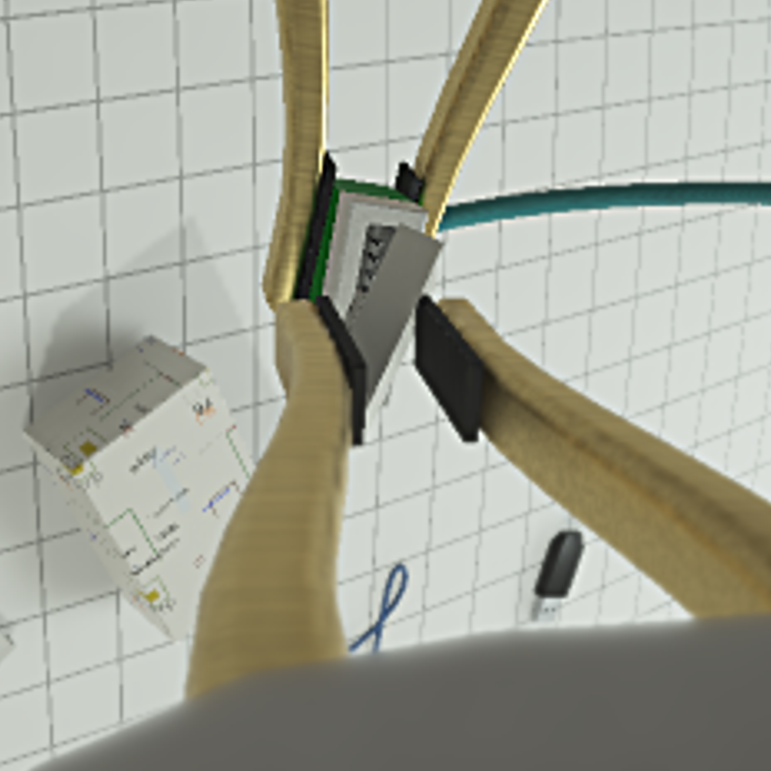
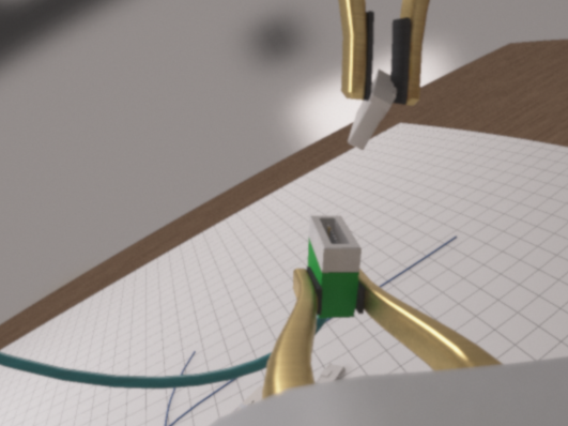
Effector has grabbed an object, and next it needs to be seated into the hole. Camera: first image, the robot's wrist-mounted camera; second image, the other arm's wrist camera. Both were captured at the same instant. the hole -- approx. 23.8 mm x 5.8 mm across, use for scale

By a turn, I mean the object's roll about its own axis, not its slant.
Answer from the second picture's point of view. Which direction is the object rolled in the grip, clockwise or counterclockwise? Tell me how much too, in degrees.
clockwise, 28.1°
